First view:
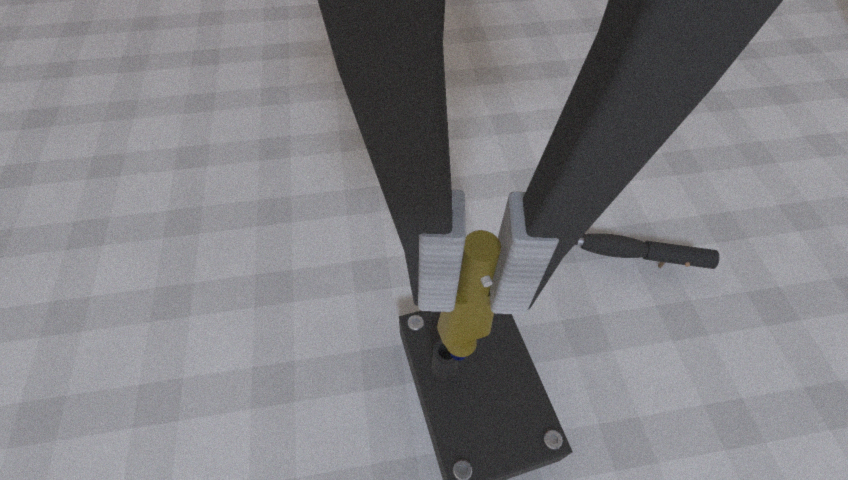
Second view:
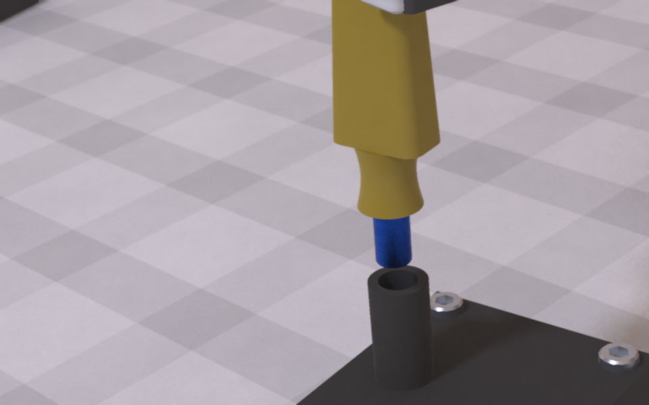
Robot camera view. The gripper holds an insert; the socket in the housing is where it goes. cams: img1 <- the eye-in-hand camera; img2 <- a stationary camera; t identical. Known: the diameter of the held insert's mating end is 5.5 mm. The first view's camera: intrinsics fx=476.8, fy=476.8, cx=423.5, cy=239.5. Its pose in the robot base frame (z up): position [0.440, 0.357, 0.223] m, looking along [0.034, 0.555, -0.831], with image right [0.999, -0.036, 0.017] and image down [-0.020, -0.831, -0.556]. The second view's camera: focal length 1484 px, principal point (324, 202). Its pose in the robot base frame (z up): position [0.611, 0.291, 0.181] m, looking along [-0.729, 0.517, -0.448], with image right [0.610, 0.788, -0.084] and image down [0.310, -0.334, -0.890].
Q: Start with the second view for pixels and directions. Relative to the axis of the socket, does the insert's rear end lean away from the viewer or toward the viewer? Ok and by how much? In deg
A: 0.0°

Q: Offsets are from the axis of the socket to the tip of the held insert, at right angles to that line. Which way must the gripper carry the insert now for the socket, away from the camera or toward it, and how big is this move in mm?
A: Away from the camera, 4.4 mm.

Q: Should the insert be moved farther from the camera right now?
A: Yes

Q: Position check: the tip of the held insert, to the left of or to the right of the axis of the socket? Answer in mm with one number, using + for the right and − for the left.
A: -0.4
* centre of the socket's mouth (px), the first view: (447, 350)
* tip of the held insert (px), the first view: (458, 352)
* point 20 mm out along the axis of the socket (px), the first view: (450, 327)
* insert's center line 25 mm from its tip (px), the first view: (465, 321)
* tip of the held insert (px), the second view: (394, 259)
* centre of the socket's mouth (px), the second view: (398, 280)
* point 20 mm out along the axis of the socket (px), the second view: (389, 164)
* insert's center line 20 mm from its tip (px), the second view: (386, 139)
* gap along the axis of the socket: 6.1 mm
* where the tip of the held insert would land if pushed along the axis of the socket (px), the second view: (396, 294)
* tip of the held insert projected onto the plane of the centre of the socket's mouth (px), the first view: (457, 359)

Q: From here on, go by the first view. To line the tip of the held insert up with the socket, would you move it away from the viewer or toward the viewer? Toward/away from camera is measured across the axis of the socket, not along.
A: away

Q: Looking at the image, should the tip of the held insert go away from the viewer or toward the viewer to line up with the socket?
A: away
